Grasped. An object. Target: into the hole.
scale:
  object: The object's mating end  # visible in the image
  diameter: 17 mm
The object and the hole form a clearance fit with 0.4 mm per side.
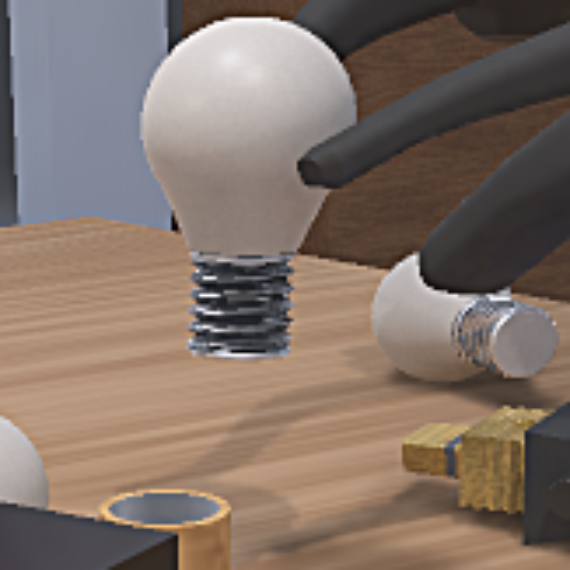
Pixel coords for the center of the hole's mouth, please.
(164, 508)
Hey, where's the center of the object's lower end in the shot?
(238, 352)
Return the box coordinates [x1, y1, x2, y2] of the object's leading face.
[190, 344, 287, 361]
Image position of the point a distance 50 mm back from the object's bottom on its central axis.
(250, 40)
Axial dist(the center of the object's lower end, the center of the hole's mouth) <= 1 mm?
No
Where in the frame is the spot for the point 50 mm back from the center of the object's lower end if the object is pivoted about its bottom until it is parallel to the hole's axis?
(233, 41)
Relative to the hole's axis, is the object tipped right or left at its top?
Right
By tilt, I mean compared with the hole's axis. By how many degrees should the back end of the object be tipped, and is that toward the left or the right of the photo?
3°, toward the left.
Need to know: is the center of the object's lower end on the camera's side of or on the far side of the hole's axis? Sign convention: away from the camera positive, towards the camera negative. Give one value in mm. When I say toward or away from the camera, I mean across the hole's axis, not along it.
9.5
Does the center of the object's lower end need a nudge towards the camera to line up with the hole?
Yes
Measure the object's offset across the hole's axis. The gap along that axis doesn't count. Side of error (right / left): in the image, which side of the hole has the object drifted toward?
Right
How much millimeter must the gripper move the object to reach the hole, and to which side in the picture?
12.3 mm to the left
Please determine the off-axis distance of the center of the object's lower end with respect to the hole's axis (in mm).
15.6 mm
